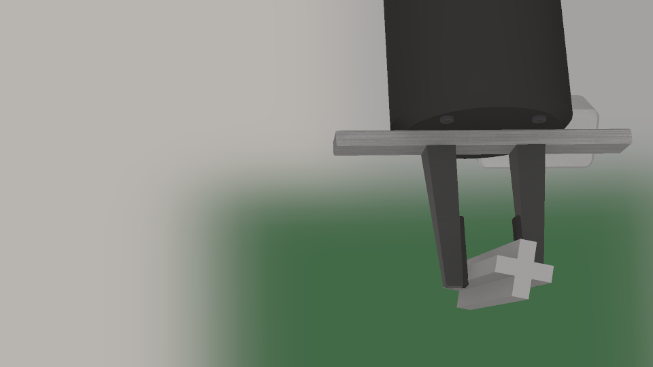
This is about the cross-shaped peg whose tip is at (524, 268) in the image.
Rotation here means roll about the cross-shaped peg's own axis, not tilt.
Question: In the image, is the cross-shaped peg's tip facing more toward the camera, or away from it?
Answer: Toward
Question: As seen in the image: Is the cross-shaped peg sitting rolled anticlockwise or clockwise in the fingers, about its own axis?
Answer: Clockwise
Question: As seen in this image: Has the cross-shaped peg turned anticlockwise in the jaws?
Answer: No
